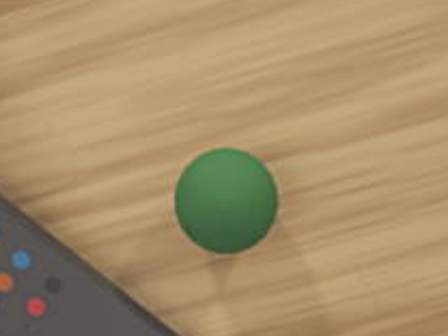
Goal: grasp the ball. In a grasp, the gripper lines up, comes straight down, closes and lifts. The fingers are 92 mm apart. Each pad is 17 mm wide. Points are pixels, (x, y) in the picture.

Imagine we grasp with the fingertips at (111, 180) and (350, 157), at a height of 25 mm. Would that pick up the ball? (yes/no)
yes
